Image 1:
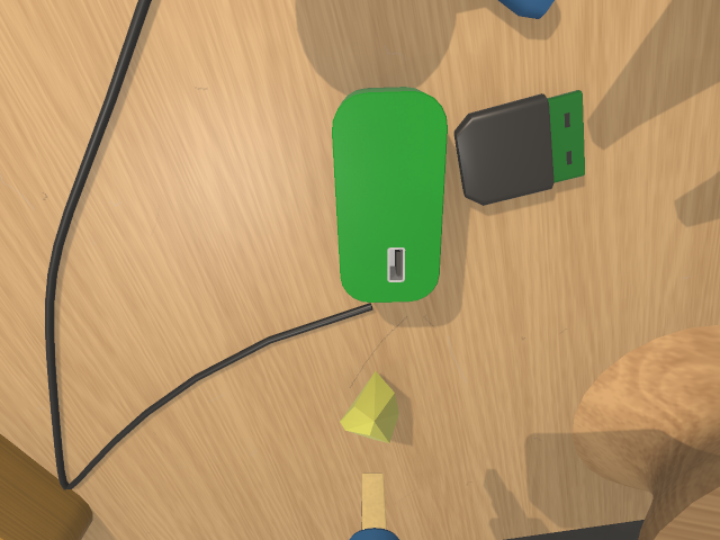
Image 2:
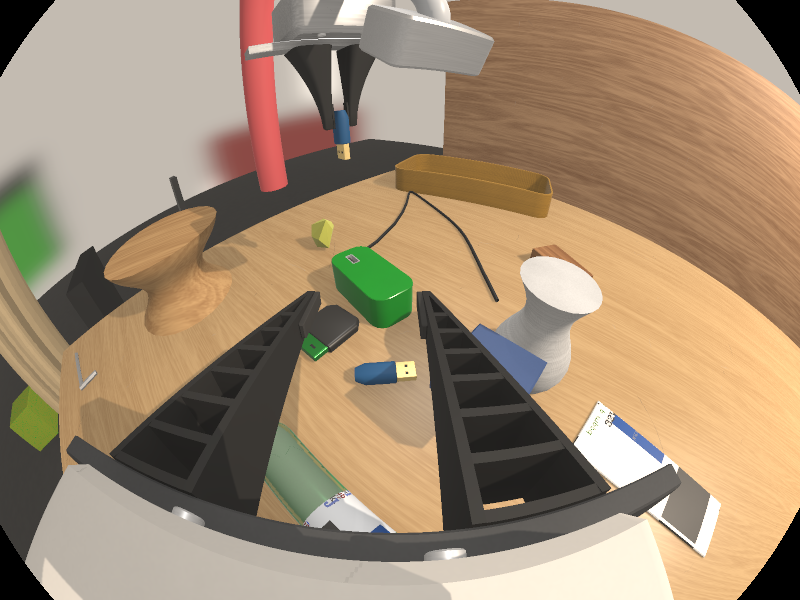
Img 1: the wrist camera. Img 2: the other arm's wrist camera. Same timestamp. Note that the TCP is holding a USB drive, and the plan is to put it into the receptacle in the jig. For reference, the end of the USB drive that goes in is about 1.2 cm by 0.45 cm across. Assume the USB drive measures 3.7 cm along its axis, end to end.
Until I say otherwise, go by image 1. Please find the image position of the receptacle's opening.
(396, 265)
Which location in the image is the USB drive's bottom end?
(372, 491)
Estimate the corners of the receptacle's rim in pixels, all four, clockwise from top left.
(389, 249), (403, 249), (402, 280), (389, 280)
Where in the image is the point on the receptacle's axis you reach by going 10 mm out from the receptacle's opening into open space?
(398, 277)
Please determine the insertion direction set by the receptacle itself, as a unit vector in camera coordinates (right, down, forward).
[0.01, -0.44, 0.90]
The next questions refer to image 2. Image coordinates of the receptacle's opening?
(352, 258)
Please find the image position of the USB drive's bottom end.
(344, 158)
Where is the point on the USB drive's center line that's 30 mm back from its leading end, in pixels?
(340, 119)
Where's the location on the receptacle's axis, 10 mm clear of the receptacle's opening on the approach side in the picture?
(351, 248)
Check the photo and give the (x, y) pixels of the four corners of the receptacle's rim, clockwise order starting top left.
(346, 256), (351, 254), (358, 261), (353, 263)
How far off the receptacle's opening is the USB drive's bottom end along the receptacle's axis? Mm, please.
77 mm
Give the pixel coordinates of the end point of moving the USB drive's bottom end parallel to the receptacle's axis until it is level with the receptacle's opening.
(353, 246)
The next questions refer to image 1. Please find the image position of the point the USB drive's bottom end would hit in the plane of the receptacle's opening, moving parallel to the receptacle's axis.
(368, 305)
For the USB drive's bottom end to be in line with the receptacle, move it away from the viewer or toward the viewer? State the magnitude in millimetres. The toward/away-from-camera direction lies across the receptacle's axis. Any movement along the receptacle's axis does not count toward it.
Toward, 16 mm
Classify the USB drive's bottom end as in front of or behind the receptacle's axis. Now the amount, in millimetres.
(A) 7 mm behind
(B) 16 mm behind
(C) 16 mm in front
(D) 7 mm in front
B
